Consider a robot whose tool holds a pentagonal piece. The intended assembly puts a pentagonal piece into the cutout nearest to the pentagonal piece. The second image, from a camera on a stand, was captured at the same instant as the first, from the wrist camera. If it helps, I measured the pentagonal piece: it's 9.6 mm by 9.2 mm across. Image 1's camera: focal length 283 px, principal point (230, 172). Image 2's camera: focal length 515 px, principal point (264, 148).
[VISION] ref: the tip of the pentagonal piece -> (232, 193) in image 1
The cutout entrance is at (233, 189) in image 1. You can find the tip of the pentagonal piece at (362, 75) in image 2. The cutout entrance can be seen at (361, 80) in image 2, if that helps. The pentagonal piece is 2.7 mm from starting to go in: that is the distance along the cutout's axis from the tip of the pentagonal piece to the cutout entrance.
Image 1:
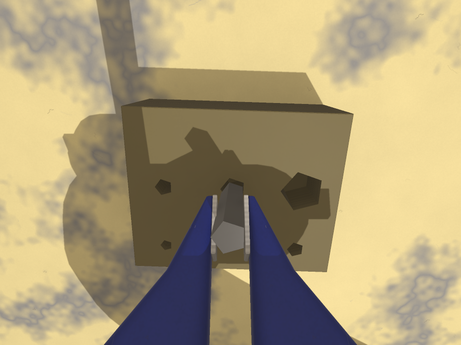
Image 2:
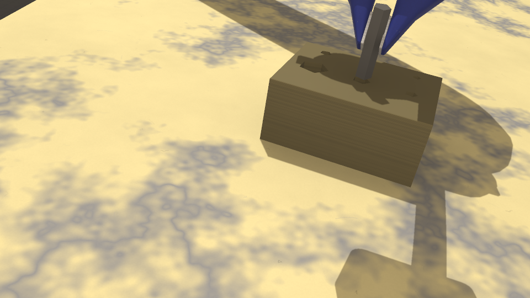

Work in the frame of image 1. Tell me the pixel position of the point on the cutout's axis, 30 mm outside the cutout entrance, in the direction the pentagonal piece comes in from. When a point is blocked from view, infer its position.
(232, 223)

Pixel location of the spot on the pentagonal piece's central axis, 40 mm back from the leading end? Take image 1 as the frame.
(229, 232)

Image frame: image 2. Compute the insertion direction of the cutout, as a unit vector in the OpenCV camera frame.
[-0.15, 0.84, 0.52]

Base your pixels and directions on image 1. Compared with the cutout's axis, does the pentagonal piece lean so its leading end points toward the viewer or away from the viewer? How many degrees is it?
away, 6.6 degrees

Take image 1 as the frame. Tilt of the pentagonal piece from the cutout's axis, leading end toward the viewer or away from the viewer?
away

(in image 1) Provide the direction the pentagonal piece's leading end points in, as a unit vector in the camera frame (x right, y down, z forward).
[0.03, -0.21, 0.98]

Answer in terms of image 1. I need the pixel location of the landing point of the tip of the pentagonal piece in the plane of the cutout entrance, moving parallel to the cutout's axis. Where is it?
(232, 190)

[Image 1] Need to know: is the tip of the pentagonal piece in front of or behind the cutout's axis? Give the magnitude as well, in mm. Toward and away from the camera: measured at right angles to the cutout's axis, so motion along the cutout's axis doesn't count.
behind, 0.7 mm

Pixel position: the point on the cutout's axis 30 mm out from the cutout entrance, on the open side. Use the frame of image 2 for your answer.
(374, 32)

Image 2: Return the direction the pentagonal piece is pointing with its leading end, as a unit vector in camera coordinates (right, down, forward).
[-0.13, 0.78, 0.62]

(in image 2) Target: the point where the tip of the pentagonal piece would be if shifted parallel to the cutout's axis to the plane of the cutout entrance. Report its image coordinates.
(361, 79)

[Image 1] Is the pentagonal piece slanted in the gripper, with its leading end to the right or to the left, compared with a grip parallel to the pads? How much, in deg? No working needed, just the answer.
right, 1.9 degrees

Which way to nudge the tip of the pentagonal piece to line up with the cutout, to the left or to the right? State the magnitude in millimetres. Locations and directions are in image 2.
left, 0.1 mm
